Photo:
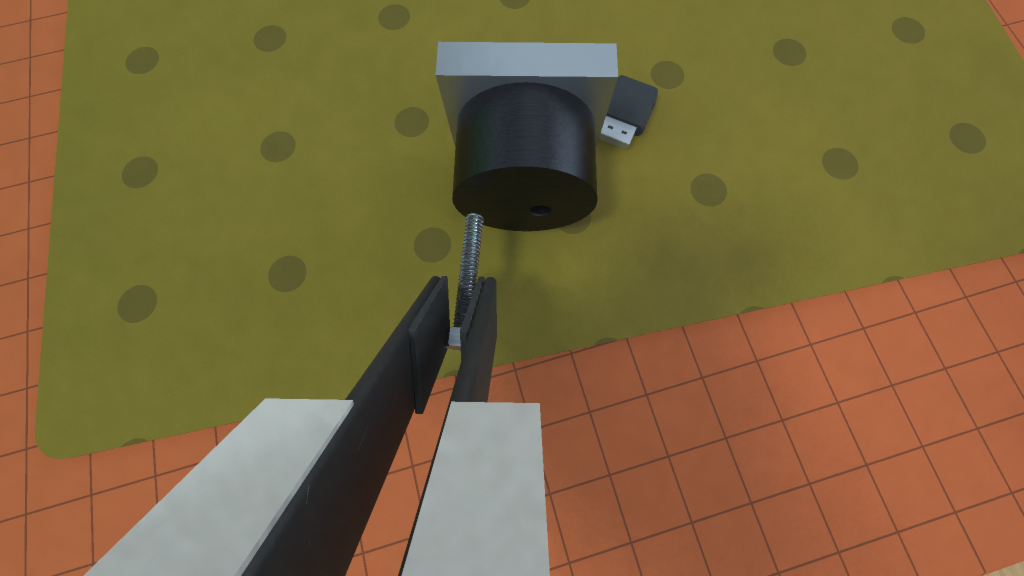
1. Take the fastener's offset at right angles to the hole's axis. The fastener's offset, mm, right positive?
-22.4 mm
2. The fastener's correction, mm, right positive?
22.4 mm
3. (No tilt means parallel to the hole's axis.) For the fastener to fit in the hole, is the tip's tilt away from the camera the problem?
Yes
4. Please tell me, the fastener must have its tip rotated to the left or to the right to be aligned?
To the left.
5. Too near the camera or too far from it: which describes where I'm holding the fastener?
Too near the camera.
